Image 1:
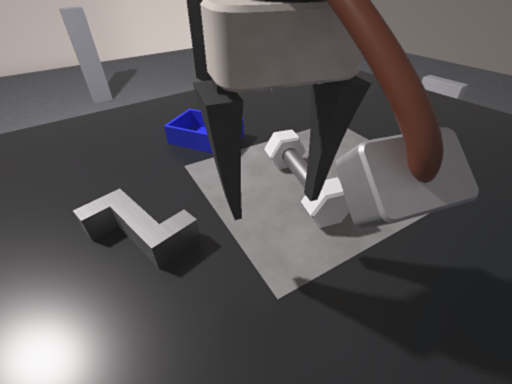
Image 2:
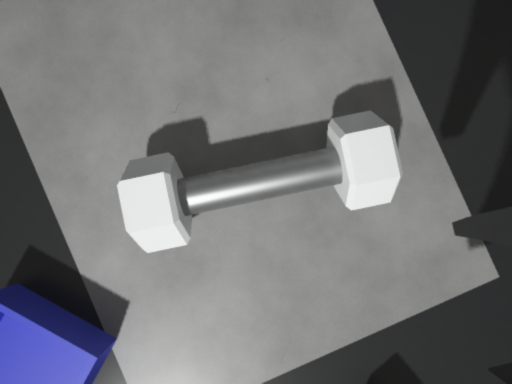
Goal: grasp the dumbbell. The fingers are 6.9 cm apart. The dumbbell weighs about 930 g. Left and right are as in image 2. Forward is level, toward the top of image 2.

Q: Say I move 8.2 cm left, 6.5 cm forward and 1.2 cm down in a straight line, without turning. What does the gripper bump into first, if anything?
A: Nothing
